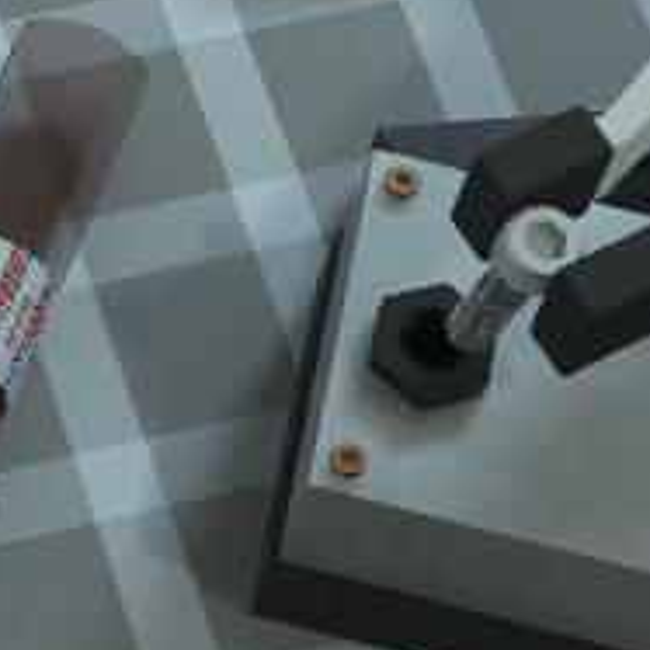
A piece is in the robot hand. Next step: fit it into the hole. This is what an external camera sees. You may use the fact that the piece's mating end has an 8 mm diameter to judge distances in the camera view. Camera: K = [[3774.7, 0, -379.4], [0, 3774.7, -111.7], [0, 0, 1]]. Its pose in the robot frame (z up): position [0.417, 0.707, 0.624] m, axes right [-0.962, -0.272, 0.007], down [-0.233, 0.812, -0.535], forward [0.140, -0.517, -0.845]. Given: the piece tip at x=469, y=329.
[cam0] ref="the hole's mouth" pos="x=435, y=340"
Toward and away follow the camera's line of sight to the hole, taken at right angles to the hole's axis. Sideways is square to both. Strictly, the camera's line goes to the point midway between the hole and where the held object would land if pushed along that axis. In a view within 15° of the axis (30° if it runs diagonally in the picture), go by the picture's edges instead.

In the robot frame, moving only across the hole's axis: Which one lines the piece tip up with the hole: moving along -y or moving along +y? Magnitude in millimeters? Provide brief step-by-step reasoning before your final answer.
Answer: Move right ≈ -4.3 mm, along [-0.98, 0.20, 0.00]
Move to the far side ≈ 1.1 mm, along [-0.20, -0.98, 0.00]
y: -4.3 × 0.2 + 1.1 × -0.98 = -1.9 mm
Answer: -y, 1.9 mm
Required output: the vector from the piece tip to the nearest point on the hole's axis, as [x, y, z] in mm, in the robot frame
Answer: [3.9, -2.0, 0.0]
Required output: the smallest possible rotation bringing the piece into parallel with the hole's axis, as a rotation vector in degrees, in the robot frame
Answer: [6, 6, 0]
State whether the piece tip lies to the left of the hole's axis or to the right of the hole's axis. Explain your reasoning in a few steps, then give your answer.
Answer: Leading end at x=469, y=329, hole at x=435, y=340
Gap along the axis ≈ 10.4 mm
Pushed straight in, it lands at x=457, y=357
Its miss has a component of 26.6 px right
Scale that way ≈ 6.26 px/mm
Offset = 26.6 / 6.26 = 4.2 mm
Answer: Right
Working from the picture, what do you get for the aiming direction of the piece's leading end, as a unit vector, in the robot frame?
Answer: [0.10, -0.10, -0.99]
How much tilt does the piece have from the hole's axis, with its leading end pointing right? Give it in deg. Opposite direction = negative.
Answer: -7
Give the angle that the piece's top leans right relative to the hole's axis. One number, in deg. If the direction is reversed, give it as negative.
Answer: 7
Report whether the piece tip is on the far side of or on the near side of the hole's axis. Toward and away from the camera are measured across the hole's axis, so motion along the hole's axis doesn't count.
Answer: Near side
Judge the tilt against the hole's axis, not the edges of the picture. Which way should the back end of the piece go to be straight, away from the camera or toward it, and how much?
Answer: Away from the camera, 4 degrees.
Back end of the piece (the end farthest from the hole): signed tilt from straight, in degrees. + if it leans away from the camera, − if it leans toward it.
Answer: -4°
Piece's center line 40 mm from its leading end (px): x=542, y=244
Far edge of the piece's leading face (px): x=478, y=309
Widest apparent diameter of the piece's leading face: 49 px
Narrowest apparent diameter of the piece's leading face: 43 px
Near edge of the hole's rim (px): x=425, y=362
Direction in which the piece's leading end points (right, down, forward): [-0.07, 0.43, 0.90]
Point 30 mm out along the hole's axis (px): x=471, y=258
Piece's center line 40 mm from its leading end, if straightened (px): x=521, y=215
